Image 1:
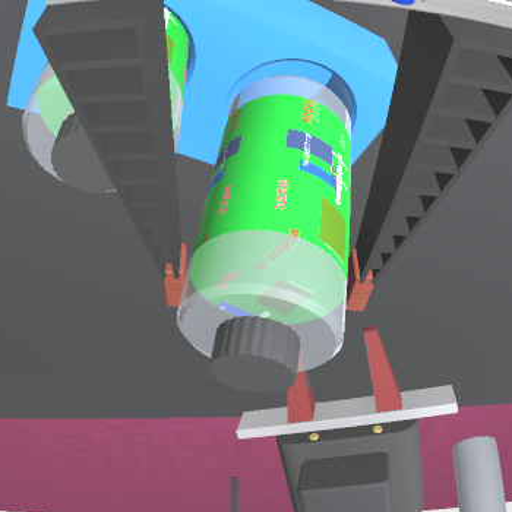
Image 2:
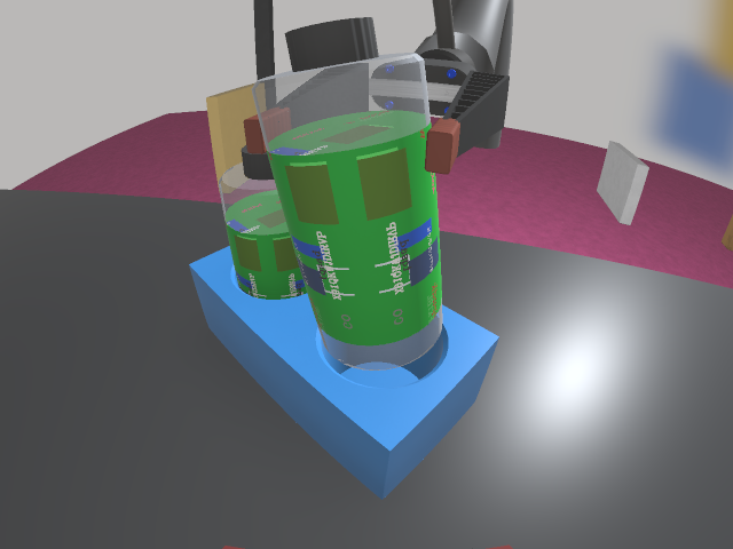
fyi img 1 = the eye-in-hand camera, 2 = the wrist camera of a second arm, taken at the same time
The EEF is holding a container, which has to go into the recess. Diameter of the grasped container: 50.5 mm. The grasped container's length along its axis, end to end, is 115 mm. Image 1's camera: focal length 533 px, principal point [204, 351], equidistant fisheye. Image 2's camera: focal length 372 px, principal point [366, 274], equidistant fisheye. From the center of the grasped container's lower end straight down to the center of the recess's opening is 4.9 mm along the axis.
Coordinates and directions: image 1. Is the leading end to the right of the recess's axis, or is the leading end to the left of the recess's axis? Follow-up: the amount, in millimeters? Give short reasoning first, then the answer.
Leading end at [290, 123], recess at [290, 116]
Gap along the axis ≈ 4.9 mm
Pushed straight in, it lands at [288, 116]
Its miss has a component of 1.2 px to the left
Scale that way ≈ 2.38 px/mm
Offset = 1.2 / 2.38 = 0.5 mm
Answer: 0.5 mm left

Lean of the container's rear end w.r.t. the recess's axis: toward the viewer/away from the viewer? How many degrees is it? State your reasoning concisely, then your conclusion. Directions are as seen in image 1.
Leading end at [290, 123]
50 mm back along its center line: [278, 208]
If it were straight, that would be at [301, 206]
The difference has a component of 1.3 px away from the viewer
At about 2.01 px/mm, that's 1.3 / 2.01 = 0.6 mm
Its rear end leans asin(0.6 / 50) = 1° that way, so its leading end points toward the viewer
Answer: 1° away

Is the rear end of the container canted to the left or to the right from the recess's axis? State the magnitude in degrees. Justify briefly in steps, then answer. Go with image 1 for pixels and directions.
Leading end at [290, 123]
50 mm back along its center line: [278, 208]
If it were straight, that would be at [301, 206]
The difference has a component of 23.7 px to the left
At about 2.85 px/mm, that's 23.7 / 2.85 = 8.3 mm
Its rear end leans asin(8.3 / 50) = 10° that way, so its leading end points to the right
Answer: 10° left
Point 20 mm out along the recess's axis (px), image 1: [294, 144]
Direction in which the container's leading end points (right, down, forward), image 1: [0.19, -0.88, 0.45]
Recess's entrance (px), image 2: [382, 335]
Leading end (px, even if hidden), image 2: [381, 326]
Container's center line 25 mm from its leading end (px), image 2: [373, 279]
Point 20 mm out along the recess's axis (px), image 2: [384, 299]
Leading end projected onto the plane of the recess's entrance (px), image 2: [381, 335]
